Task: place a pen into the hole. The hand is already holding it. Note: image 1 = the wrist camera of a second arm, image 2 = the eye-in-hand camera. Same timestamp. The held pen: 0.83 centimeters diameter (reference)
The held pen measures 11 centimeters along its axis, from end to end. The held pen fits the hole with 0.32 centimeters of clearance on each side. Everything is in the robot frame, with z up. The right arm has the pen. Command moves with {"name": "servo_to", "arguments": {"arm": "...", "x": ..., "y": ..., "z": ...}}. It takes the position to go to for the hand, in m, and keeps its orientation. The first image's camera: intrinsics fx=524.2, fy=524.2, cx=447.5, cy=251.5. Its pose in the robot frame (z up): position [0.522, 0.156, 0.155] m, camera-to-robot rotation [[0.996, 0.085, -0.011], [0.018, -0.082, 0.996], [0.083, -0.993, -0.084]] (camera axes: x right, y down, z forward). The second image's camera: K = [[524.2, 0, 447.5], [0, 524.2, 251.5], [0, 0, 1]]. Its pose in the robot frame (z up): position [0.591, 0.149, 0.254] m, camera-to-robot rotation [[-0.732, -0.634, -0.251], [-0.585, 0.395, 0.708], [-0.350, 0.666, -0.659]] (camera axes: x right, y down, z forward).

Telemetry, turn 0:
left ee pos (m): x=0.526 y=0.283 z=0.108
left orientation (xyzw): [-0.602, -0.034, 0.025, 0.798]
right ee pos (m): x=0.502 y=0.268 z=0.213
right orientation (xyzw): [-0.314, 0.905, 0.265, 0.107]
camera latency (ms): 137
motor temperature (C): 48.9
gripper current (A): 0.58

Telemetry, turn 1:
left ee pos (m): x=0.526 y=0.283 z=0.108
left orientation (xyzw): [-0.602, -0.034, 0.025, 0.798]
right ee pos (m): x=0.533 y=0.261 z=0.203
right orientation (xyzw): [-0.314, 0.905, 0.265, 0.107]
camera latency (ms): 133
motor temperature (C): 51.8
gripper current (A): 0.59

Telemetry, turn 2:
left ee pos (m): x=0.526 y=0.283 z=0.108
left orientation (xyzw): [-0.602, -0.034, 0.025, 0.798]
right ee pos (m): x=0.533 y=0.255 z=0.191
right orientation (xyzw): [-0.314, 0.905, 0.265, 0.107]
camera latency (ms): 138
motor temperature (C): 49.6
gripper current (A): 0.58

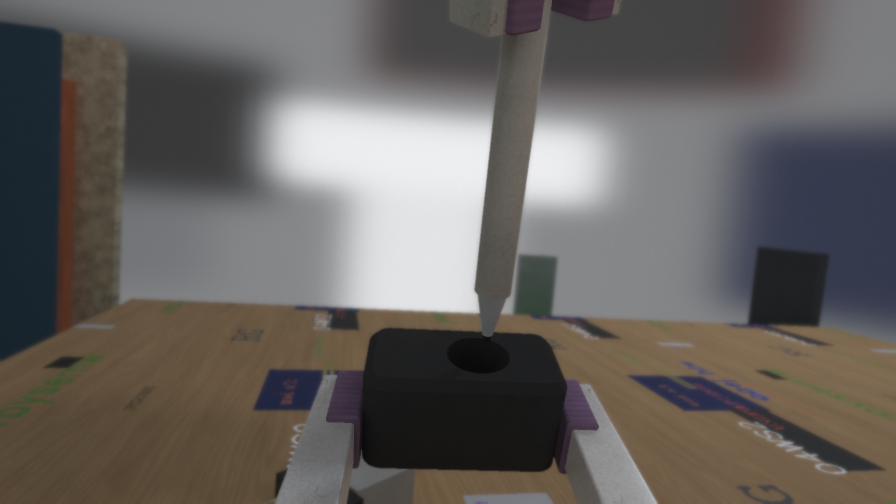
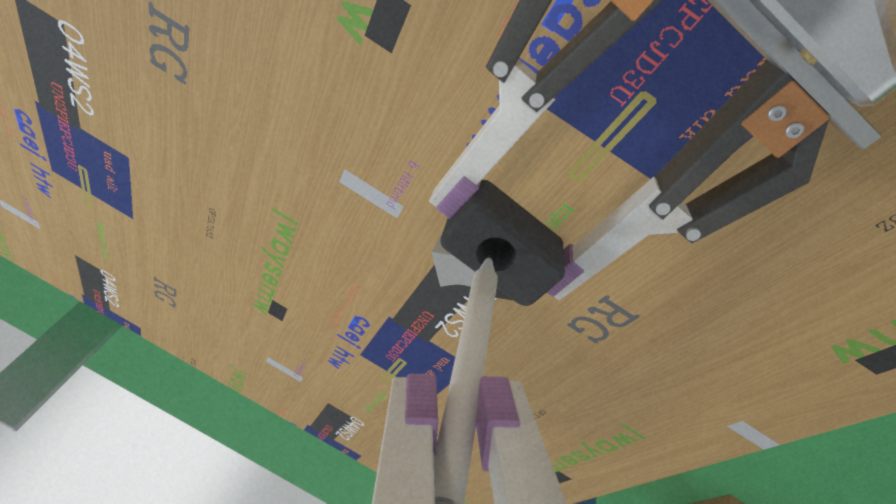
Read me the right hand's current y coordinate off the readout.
0.255

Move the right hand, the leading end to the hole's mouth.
{"name": "servo_to", "arguments": {"arm": "right", "x": 0.531, "y": 0.254, "z": 0.189}}
